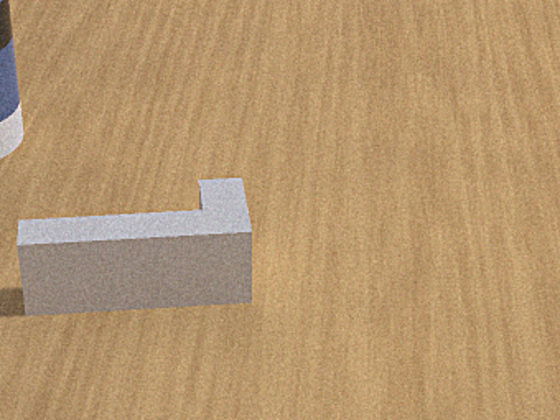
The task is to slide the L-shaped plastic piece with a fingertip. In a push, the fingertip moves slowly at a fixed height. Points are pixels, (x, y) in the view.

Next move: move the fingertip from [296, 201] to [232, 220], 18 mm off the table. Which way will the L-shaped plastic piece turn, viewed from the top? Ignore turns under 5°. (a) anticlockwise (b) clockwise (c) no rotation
c
